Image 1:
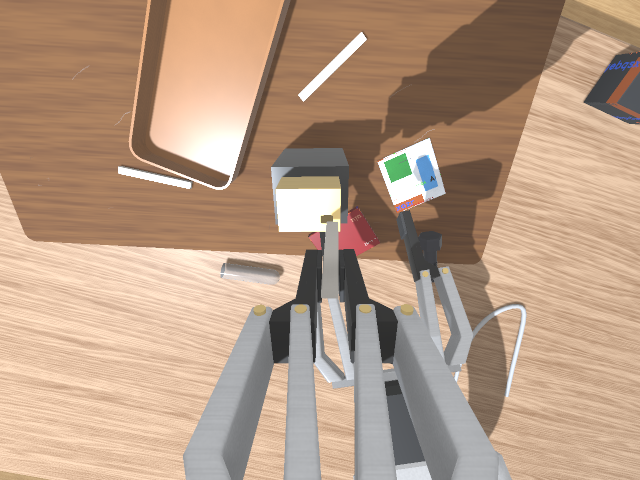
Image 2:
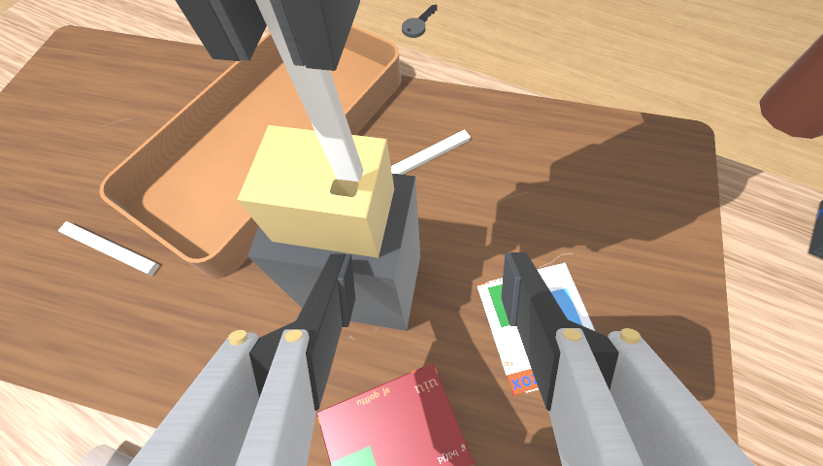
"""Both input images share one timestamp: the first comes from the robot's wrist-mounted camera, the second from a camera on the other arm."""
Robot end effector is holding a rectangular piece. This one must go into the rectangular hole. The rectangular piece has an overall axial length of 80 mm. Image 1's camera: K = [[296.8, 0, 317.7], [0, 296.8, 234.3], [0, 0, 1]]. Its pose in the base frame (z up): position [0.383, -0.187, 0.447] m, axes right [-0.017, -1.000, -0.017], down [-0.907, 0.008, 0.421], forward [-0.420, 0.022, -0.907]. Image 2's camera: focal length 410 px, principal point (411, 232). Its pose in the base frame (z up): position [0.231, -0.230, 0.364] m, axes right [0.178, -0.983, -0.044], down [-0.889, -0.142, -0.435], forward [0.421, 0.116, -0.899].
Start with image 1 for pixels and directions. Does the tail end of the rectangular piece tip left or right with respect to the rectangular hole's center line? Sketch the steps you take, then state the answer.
Tip at (332, 224)
50 mm back along its center line: (331, 260)
If it were straight, that would be at (334, 259)
The difference has a component of 3.8 px left
At about 1.8 px/mm, that's 3.8 / 1.8 = 2.1 mm
Its tail end leans asin(2.1 / 50) = 2° that way, so its tip points right
Answer: left

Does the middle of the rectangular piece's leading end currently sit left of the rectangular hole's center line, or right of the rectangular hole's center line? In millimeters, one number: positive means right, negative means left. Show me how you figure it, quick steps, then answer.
Tip at (332, 224), rectangular hole at (326, 219)
Gap along the axis ≈ 10.0 mm
Pushed straight in, it lands at (331, 219)
Its miss has a component of 5.2 px right
Scale that way ≈ 1.36 px/mm
Offset = 5.2 / 1.36 = 3.8 mm
Answer: 3.8
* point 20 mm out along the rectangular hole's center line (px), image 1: (327, 230)
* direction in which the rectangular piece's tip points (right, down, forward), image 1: [0.06, -0.43, 0.90]
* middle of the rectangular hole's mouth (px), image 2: (344, 187)
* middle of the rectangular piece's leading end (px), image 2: (349, 173)
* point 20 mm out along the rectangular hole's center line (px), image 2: (331, 152)
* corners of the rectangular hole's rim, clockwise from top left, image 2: (333, 178), (359, 181), (355, 197), (328, 194)
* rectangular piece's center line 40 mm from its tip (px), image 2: (312, 78)
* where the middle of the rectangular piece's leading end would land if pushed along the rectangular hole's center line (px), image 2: (354, 189)

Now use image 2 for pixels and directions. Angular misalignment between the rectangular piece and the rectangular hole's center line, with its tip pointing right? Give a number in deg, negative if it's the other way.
2

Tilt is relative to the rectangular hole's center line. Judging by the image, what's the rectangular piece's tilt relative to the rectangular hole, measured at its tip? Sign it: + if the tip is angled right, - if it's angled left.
2°
